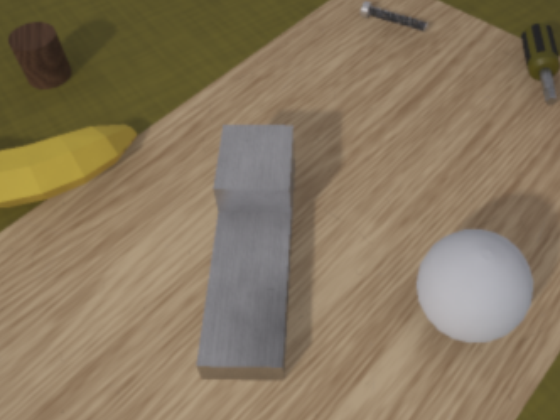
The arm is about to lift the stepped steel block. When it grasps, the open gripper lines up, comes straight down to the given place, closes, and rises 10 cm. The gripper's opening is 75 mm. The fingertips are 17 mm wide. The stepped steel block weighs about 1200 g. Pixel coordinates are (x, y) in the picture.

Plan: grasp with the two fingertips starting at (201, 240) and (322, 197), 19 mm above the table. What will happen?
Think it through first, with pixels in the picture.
Way in: clear.
The fingers overlap it by 19 mm from their tips.
They meet a corner or a slope.
That's too steep for friction to hold.
Answer: It slips out as the fingers close.
